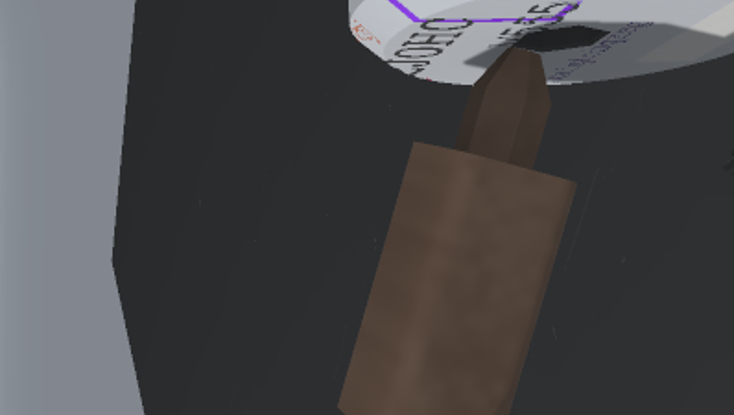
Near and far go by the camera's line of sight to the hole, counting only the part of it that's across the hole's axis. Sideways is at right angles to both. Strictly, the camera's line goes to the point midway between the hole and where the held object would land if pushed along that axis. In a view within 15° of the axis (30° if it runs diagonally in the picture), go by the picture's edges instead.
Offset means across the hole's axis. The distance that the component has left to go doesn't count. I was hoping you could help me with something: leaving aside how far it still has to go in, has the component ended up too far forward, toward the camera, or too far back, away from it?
forward
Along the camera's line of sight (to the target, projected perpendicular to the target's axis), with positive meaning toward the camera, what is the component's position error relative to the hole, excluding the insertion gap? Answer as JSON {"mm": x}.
{"mm": 1}
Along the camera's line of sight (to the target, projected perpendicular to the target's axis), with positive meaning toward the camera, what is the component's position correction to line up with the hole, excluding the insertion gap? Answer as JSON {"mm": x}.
{"mm": -1}
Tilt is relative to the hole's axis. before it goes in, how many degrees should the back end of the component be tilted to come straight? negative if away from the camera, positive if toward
+8°
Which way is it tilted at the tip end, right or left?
right
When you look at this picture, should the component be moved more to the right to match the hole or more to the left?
right
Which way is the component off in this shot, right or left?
It's off to the left.
